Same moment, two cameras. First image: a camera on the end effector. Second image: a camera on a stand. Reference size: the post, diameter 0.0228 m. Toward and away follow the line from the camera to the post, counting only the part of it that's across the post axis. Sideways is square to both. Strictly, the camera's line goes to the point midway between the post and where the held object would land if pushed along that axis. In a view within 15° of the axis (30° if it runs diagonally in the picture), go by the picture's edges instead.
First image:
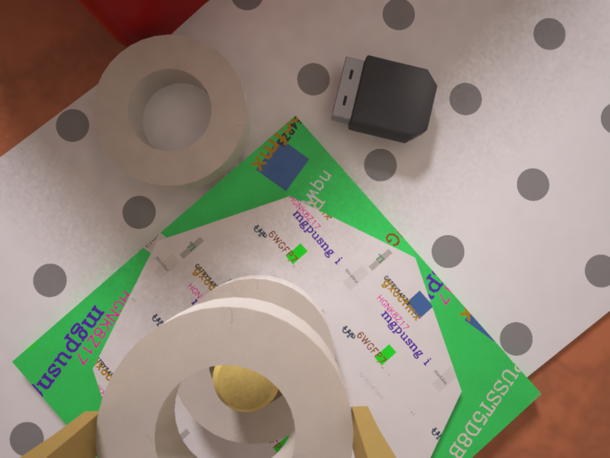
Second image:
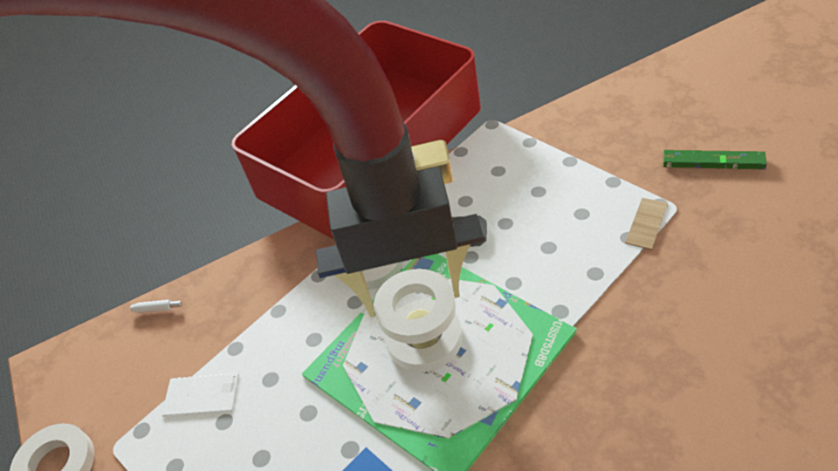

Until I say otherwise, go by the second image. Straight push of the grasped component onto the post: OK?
Yes. It's lined up and straight, so push it straight on.

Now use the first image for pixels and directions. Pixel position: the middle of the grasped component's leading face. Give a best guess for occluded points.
x=235, y=408

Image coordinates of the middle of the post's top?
x=245, y=380

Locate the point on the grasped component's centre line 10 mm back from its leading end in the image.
x=227, y=431

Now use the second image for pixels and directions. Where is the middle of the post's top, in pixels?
x=419, y=319

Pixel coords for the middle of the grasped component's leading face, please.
x=416, y=310

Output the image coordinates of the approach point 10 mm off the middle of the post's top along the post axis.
x=417, y=312

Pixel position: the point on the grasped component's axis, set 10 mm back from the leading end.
x=414, y=302

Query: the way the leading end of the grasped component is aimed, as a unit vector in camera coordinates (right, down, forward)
[0.15, 0.65, 0.74]

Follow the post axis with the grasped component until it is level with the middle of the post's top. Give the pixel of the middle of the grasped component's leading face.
x=419, y=320

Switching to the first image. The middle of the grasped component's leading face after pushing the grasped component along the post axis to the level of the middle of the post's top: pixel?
x=245, y=383
